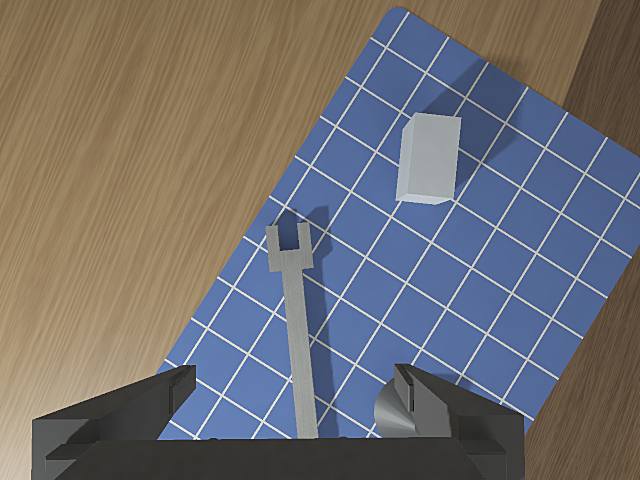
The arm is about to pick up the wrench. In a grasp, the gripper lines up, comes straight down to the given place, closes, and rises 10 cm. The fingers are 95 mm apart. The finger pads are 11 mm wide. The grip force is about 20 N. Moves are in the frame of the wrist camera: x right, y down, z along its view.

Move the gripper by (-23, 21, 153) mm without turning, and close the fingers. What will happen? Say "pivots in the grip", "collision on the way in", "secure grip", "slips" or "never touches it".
secure grip

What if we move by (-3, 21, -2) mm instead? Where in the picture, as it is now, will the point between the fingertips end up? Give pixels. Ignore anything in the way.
(288, 422)

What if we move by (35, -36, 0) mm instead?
(367, 301)

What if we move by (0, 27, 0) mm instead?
(295, 431)
